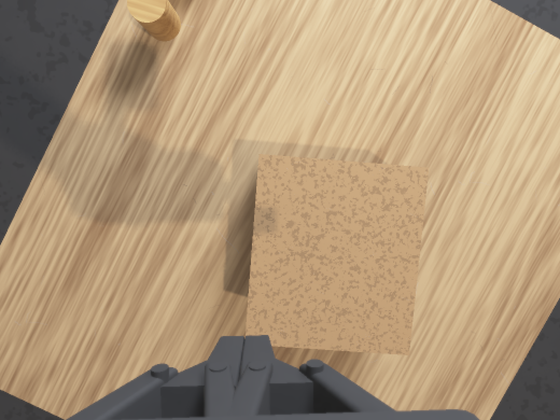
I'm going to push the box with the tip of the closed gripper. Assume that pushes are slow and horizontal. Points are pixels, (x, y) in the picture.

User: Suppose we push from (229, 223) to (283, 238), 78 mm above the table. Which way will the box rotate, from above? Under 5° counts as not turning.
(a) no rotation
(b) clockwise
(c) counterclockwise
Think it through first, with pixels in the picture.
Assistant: In the picture, it goes mostly right.
The center of mass is at (326, 242). Projected to the push's height, it's at (333, 252).
The push's line passes through the center of mass.
Pushing right, through the center of mass, slides it with almost no turn.
Answer: a
